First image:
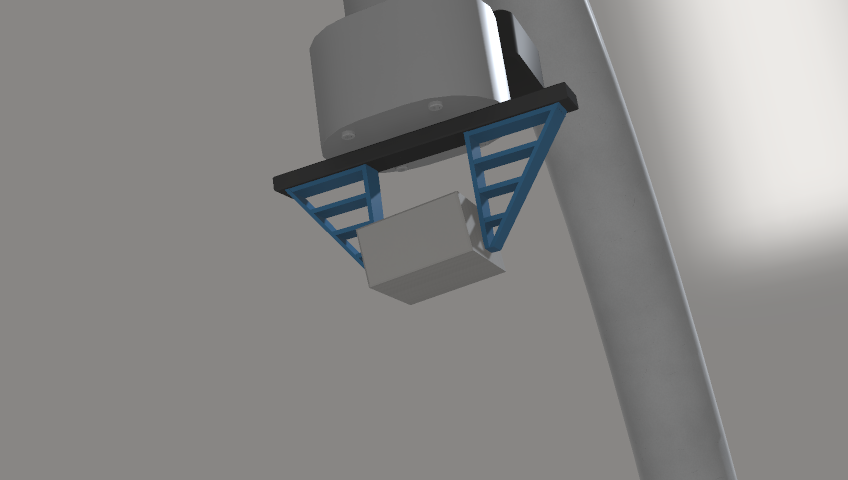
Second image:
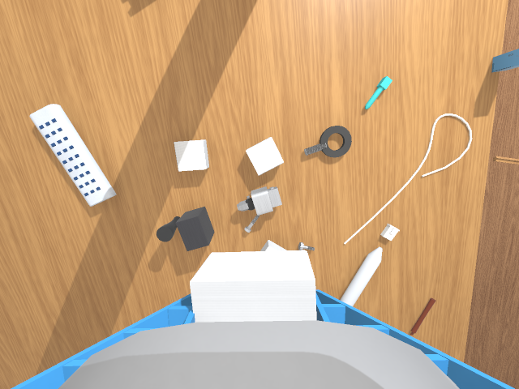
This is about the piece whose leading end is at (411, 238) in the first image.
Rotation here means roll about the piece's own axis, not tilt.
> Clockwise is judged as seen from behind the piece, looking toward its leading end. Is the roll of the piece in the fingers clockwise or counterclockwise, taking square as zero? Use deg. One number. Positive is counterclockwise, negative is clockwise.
-6
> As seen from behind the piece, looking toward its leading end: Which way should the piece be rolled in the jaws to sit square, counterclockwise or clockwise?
counterclockwise
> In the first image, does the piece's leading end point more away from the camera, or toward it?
toward
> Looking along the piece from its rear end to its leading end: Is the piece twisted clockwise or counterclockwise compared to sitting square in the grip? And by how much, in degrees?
clockwise, 6°
